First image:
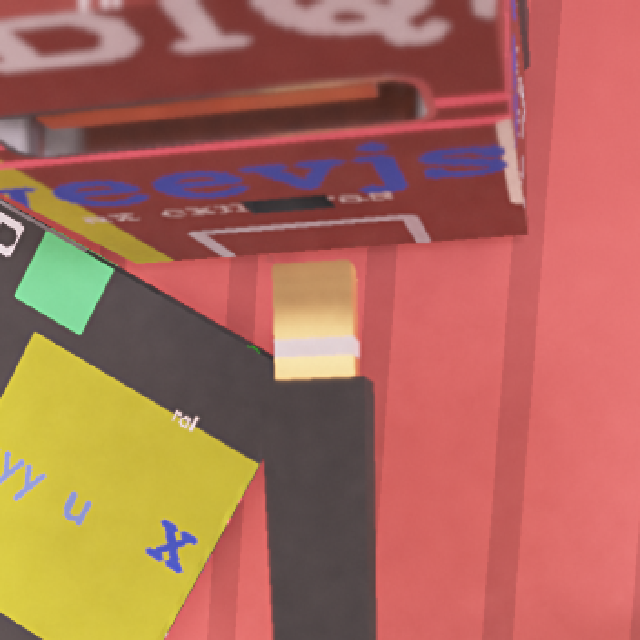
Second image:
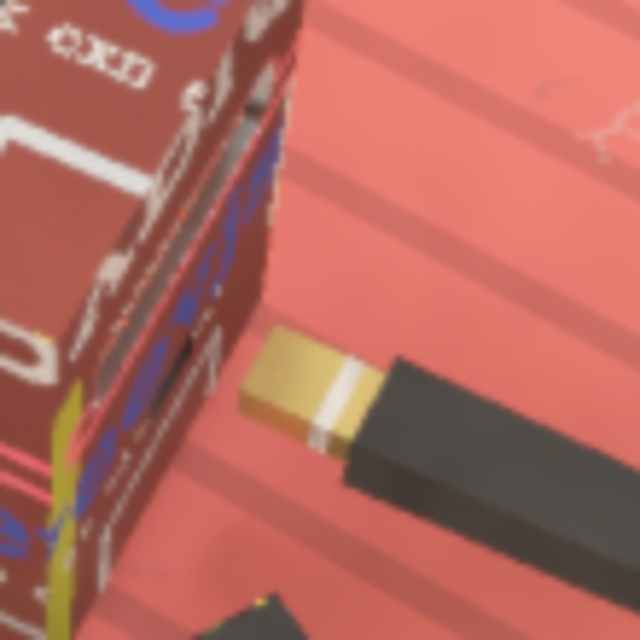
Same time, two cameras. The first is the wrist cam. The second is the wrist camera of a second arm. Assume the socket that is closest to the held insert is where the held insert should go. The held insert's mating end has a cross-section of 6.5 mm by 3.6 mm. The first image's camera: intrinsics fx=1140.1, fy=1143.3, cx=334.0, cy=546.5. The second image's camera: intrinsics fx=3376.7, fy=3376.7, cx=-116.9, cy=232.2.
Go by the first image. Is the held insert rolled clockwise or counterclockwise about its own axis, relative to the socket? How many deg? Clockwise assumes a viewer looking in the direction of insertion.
clockwise, 3°
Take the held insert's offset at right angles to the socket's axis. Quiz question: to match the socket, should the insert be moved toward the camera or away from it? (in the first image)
Away from it
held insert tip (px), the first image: [314, 265]
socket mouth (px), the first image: [288, 204]
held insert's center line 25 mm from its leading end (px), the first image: [324, 570]
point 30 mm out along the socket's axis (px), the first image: [299, 560]
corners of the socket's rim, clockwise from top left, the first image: [238, 201], [325, 194], [336, 207], [253, 214]
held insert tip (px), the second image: [255, 367]
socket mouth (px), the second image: [171, 378]
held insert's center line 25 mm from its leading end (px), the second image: [560, 506]
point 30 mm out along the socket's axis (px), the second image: [533, 544]
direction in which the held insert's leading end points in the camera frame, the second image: [-0.88, -0.40, 0.26]
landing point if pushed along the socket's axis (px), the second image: [187, 337]
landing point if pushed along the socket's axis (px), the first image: [312, 195]
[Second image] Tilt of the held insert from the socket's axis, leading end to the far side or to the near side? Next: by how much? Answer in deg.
0°
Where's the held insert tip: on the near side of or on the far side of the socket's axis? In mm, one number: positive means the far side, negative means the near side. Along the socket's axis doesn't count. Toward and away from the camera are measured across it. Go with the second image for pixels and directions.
-1.0
